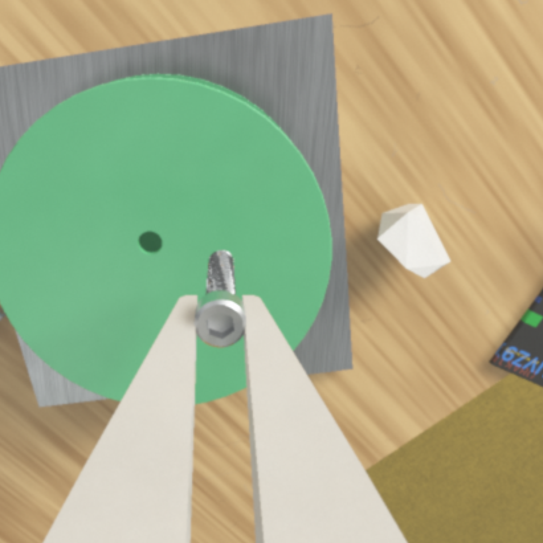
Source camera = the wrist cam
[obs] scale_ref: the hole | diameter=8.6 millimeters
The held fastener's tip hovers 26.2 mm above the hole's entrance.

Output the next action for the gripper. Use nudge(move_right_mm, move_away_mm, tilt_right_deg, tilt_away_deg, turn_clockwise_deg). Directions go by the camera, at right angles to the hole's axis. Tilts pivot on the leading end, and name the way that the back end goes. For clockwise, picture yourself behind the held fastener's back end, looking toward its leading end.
nudge(-23.8, 6.7, 1, 0, 0)
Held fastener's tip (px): (221, 261)
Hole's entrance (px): (150, 243)
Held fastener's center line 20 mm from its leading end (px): (220, 285)
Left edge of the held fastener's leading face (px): (208, 259)
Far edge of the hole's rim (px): (148, 254)
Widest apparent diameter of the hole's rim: 25 px
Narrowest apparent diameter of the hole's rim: 23 px
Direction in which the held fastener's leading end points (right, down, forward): [0.02, -0.39, 0.92]
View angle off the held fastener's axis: 19 deg
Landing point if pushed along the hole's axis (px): (220, 236)
